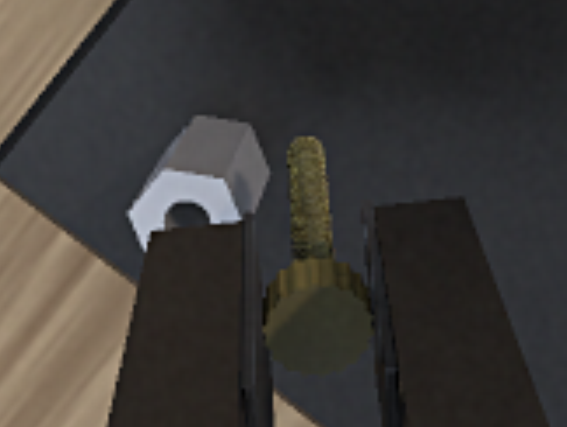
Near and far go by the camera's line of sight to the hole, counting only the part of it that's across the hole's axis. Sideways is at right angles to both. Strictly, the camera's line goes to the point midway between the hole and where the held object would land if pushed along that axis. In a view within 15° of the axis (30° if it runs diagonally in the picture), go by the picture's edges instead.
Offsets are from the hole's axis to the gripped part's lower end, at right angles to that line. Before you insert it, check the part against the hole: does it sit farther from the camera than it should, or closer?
Closer
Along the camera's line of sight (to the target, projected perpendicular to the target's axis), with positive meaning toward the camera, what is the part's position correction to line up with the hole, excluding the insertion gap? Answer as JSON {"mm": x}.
{"mm": -9.8}
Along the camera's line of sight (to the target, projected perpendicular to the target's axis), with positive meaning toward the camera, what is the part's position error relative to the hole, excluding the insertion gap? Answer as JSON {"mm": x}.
{"mm": 9.8}
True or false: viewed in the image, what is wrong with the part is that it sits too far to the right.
True
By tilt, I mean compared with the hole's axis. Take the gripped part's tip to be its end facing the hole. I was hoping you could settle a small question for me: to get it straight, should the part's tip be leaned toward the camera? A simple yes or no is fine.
No
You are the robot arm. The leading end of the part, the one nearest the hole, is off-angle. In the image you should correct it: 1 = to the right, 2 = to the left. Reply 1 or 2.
1
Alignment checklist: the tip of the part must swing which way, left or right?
right
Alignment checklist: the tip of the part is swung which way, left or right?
left
